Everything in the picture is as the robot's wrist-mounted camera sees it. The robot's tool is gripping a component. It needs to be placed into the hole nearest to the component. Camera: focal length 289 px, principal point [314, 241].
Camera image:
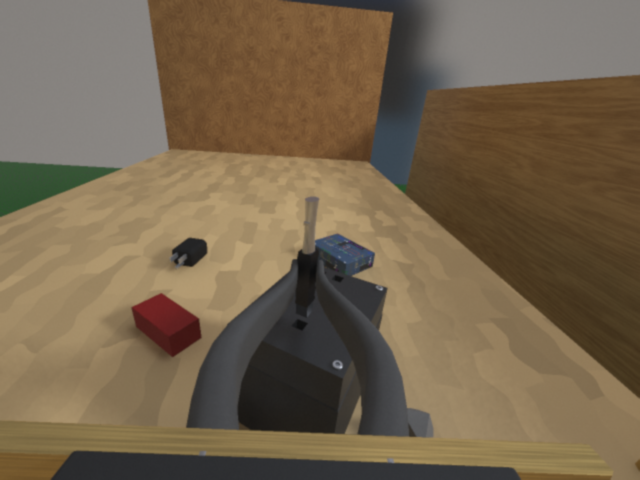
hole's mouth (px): [299, 324]
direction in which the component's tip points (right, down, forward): [-0.07, 0.90, 0.44]
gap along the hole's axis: 9.9 mm
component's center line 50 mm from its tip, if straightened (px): [309, 237]
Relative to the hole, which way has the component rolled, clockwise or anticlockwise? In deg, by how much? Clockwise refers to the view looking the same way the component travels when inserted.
Hard to tell from this view: probably between 13° clockwise and 15° anticlockwise. A closer look or another angle would help.
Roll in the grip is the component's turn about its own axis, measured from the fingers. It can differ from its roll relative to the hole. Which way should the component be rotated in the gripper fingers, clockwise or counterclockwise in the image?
Counterclockwise
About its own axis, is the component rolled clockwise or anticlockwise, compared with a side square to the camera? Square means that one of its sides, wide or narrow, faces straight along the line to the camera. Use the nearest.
clockwise
